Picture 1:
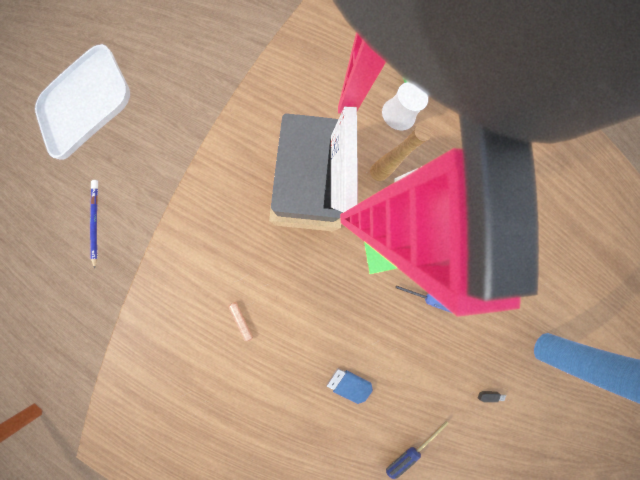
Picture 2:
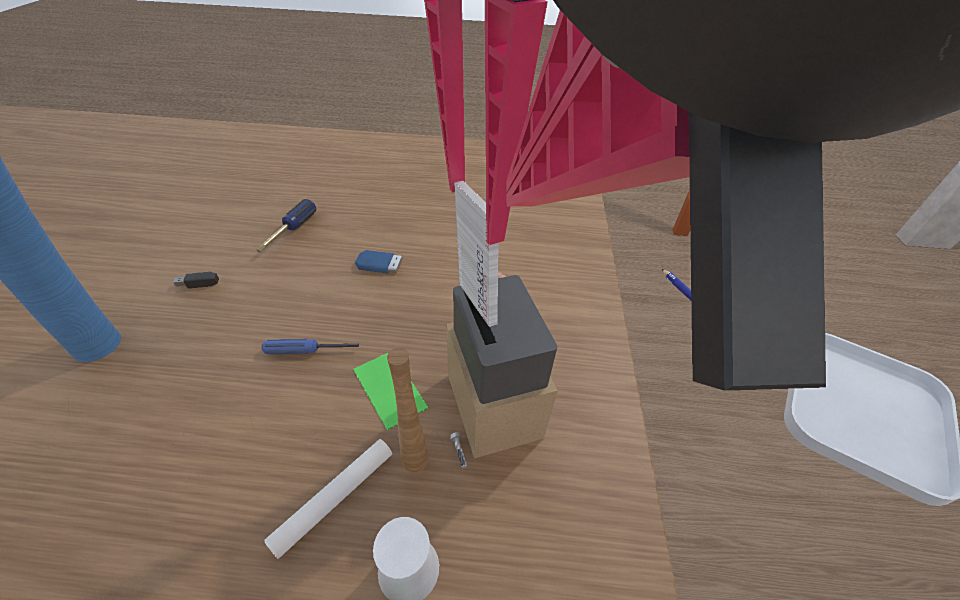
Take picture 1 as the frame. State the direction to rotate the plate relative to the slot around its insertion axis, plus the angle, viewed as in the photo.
clockwise, 6°

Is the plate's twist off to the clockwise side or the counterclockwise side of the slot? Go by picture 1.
counterclockwise

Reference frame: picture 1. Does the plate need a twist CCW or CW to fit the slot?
It needs a 6° twist CW.

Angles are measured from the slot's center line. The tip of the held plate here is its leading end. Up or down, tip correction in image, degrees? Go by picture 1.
Down 8°
